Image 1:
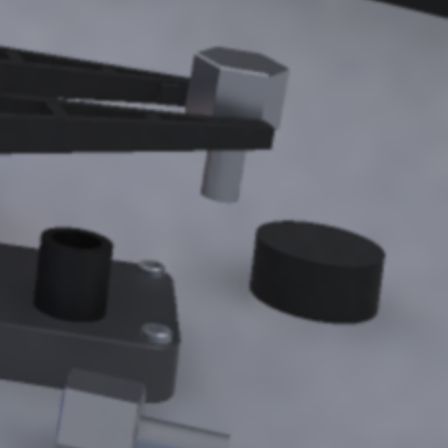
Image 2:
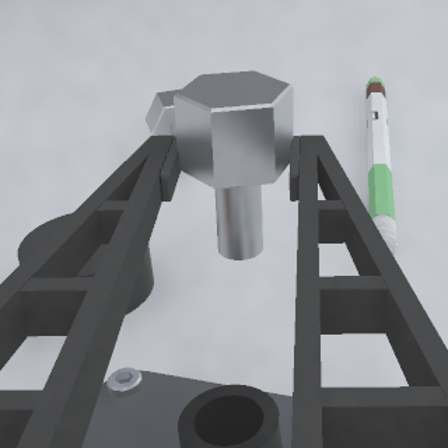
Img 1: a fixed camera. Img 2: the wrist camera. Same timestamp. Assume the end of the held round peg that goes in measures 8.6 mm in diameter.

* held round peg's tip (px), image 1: [219, 195]
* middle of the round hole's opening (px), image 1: [77, 240]
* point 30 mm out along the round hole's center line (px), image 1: [91, 111]
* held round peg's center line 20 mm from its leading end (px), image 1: [233, 111]
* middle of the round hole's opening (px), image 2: [228, 419]
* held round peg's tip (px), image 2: [240, 248]
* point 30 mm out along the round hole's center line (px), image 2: [212, 263]
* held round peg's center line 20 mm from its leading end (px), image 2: [236, 152]
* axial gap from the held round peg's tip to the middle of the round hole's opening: 12.1 mm
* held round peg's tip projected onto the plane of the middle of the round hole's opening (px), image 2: [245, 300]
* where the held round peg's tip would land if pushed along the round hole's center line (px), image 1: [213, 247]
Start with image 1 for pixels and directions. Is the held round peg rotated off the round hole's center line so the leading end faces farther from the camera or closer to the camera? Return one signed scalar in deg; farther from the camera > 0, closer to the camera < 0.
1.4
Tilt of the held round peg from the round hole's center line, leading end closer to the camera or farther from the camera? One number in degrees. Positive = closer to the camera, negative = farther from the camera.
-1.4
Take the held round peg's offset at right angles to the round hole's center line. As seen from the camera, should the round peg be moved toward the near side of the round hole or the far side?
near
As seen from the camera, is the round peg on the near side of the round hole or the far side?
far
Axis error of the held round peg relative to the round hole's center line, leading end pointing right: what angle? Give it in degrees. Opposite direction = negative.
-2.4
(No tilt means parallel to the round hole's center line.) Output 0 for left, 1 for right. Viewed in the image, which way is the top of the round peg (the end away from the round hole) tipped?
1
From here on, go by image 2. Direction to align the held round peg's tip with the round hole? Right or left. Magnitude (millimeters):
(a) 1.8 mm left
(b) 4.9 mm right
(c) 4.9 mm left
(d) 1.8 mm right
c
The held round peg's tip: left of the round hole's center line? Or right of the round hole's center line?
right
